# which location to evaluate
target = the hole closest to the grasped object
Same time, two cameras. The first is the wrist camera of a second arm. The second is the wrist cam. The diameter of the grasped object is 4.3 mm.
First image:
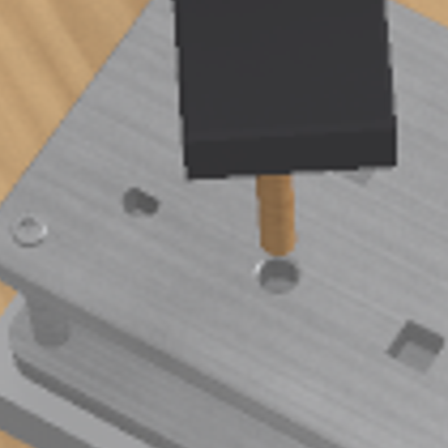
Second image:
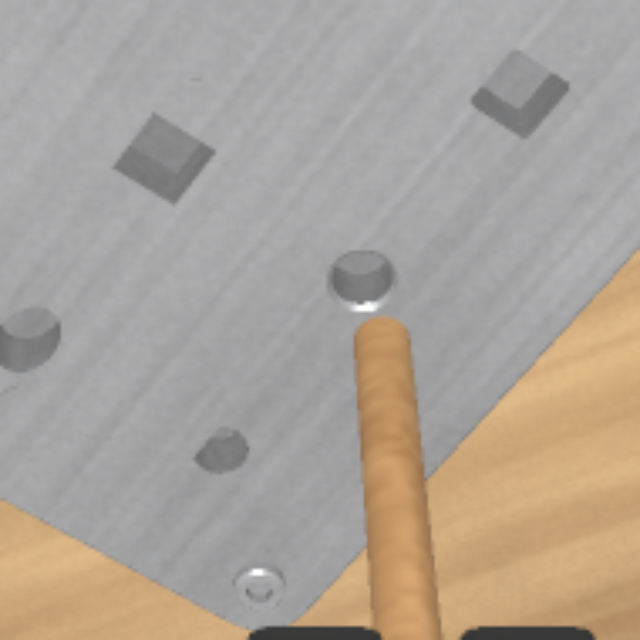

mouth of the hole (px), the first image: (277, 273)
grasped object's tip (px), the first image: (278, 242)
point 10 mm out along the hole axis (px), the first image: (274, 229)
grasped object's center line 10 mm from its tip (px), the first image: (275, 195)
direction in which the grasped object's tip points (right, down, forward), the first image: [0.00, 0.30, 0.95]
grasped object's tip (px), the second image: (381, 338)
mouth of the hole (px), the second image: (362, 281)
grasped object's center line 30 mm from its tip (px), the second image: (403, 590)
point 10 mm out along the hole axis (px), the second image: (367, 349)
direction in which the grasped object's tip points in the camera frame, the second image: [0.00, -0.54, 0.84]
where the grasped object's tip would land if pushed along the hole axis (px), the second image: (376, 278)
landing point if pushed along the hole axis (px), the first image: (280, 281)
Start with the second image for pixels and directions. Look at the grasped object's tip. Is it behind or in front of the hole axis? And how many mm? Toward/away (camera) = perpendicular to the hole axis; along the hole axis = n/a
0 mm
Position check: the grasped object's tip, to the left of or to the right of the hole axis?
right
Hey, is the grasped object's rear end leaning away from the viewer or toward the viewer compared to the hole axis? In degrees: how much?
0 degrees
